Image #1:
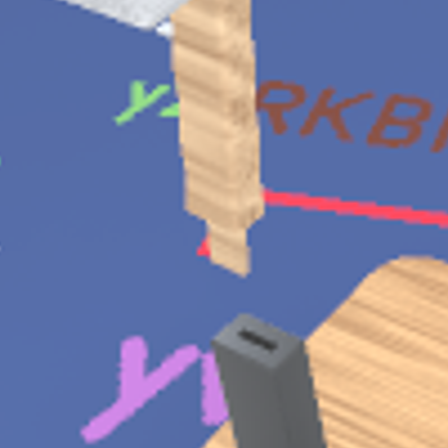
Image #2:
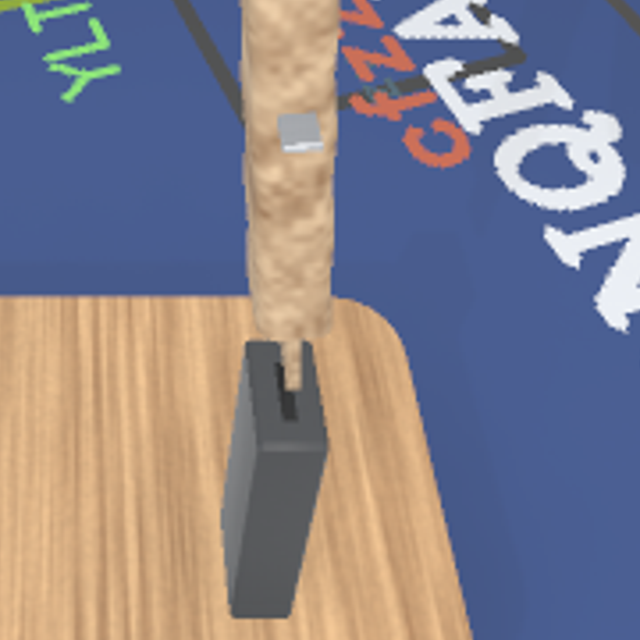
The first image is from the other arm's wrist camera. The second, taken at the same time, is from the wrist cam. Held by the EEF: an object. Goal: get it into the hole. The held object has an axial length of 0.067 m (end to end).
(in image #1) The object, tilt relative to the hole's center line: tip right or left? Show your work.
Tip at [229, 266]
30 mm back along its center line: [211, 36]
If it were straight, that would be at [178, 45]
The difference has a component of 34.5 px right
At about 10.21 px/mm, that's 34.5 / 10.21 = 3.4 mm
Its upper end leans asin(3.4 / 30) = 7° that way, so its tip points left
Answer: Left
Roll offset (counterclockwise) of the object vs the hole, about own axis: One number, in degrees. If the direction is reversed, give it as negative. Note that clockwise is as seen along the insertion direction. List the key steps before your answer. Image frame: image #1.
Across its tip, its midline runs from [213, 258] to [246, 274]
Matched to the hole, that would run from [213, 258] to [246, 274]
So it's rolled about 0°
Answer: 0
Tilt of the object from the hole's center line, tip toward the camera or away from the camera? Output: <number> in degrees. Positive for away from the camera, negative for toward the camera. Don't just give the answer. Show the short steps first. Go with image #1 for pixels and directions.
Tip at [229, 266]
30 mm back along its center line: [211, 36]
If it were straight, that would be at [178, 45]
The difference has a component of 2.9 px away from the camera
At about 5.78 px/mm, that's 2.9 / 5.78 = 0.5 mm
Its upper end leans asin(0.5 / 30) = 1° that way, so its tip points toward the camera
Answer: -1
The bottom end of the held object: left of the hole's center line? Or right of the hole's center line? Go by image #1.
Left
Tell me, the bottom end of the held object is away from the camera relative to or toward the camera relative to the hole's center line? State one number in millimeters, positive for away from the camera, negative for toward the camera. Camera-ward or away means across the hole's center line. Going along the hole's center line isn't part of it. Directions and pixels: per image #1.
2.9
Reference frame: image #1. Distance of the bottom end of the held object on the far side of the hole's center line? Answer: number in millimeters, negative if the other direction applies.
2.9
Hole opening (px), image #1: [257, 340]
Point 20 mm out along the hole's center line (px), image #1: [226, 204]
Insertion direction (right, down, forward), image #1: [0.08, 0.80, 0.60]
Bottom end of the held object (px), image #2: [288, 362]
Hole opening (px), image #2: [286, 390]
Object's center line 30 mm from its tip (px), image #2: [287, 60]
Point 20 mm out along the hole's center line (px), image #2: [314, 235]
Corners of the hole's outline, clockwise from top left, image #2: [274, 362], [289, 362], [298, 420], [282, 420]
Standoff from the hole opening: 8.9 mm
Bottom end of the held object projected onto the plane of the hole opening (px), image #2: [277, 426]
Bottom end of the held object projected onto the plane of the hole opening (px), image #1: [243, 324]
